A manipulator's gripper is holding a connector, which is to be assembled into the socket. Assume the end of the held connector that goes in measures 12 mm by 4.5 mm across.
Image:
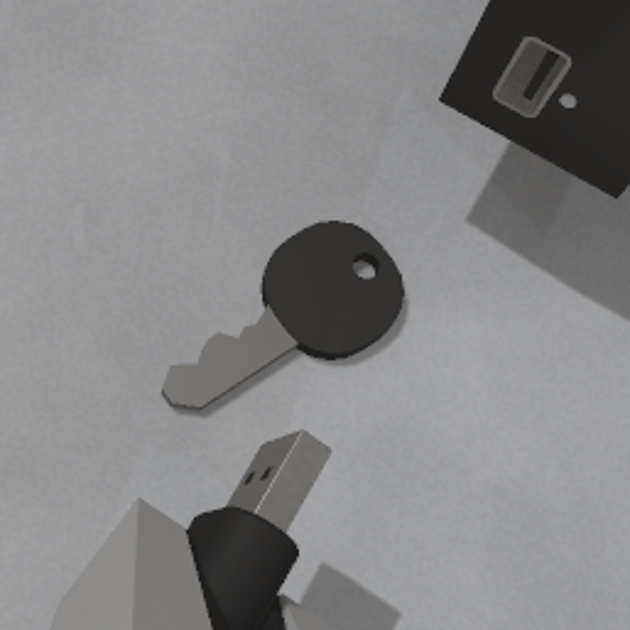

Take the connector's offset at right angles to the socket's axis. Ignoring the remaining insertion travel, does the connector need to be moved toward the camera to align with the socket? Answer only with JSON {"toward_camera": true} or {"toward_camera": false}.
{"toward_camera": true}

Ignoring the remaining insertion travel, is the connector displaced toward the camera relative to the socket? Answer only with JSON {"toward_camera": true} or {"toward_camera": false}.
{"toward_camera": false}

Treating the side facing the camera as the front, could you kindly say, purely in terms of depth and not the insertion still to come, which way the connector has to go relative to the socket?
Toward the front

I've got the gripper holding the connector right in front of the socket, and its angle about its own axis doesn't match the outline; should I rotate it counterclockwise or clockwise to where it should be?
Rotate it 16.0° counterclockwise.

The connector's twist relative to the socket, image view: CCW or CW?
CW

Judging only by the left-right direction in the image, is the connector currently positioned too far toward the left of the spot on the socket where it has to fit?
Yes
